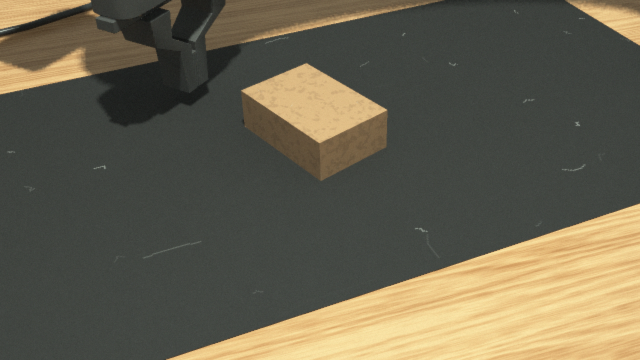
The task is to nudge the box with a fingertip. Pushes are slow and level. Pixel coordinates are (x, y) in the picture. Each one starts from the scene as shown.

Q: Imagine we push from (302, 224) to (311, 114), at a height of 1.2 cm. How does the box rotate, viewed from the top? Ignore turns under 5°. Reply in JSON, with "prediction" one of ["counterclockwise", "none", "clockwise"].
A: {"prediction": "counterclockwise"}

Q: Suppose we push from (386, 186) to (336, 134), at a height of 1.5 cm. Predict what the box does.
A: It slides along with almost no turn.
